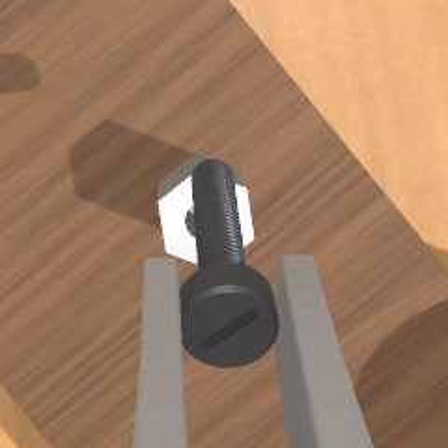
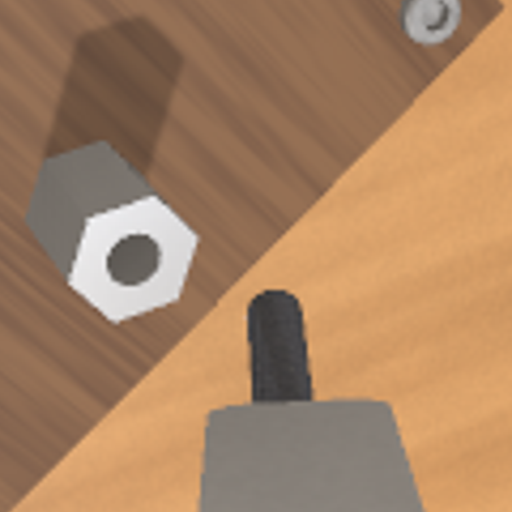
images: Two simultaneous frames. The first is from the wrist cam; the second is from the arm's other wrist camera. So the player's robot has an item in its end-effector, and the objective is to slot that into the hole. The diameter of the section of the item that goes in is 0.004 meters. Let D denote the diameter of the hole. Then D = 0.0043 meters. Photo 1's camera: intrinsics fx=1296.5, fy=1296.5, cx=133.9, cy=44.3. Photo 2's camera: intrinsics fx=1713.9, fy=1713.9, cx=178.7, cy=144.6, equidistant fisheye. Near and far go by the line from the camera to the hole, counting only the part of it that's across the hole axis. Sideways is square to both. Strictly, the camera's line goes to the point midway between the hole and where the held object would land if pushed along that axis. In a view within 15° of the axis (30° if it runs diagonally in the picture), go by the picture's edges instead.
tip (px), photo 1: (212, 176)
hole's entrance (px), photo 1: (206, 220)
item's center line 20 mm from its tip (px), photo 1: (226, 305)
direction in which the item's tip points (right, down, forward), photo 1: [0.00, -0.40, 0.91]
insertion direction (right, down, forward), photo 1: [0.02, -0.05, 1.00]
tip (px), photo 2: (274, 312)
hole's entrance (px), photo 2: (134, 260)
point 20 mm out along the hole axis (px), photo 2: (236, 385)
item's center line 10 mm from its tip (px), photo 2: (281, 389)
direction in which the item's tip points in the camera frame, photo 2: [0.00, -0.40, 0.91]
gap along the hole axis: 11.6 mm
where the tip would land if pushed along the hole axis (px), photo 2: (212, 246)
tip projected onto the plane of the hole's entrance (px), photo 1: (208, 158)

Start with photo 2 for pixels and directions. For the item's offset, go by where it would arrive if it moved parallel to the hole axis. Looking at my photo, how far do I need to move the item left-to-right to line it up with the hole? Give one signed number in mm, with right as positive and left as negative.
-5.1 mm

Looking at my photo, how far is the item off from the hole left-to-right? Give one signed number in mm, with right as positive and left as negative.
+5.1 mm

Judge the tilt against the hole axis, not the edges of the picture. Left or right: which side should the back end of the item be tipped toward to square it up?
Right
